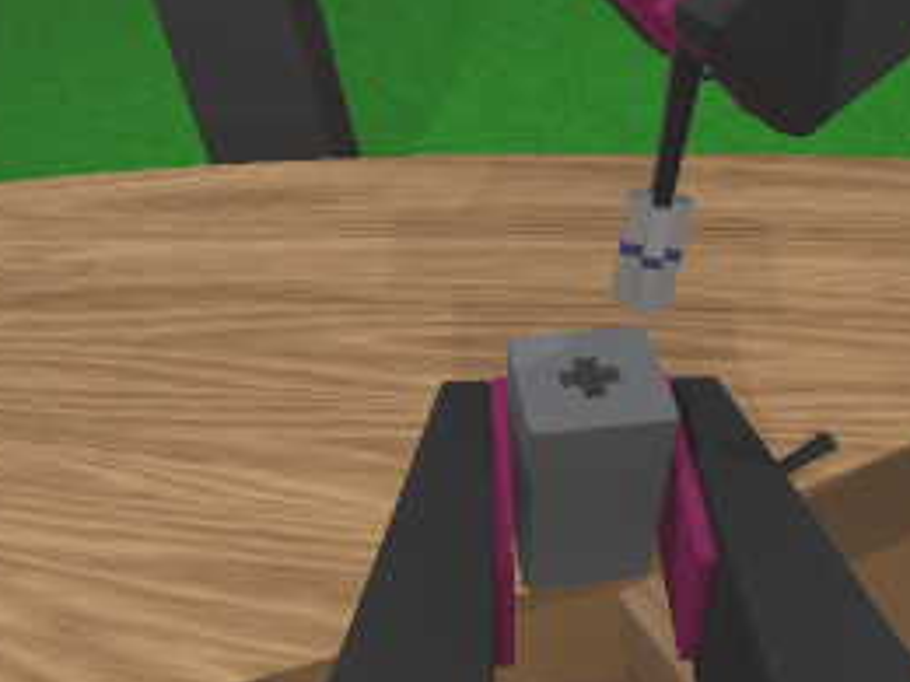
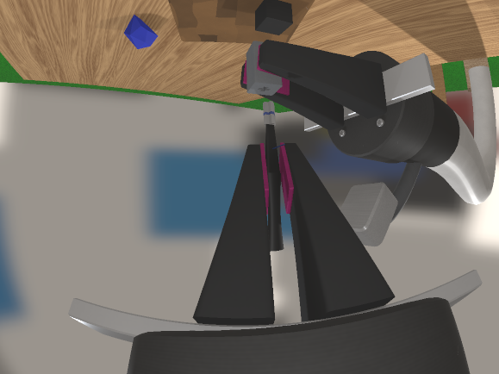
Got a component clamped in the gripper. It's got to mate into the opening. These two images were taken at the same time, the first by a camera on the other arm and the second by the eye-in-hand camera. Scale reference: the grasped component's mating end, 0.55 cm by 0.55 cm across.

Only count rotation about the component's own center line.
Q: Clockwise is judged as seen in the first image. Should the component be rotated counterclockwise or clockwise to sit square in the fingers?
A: Counterclockwise
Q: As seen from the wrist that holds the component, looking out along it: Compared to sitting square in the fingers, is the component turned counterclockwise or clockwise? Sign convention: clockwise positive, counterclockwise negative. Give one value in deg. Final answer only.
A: 32
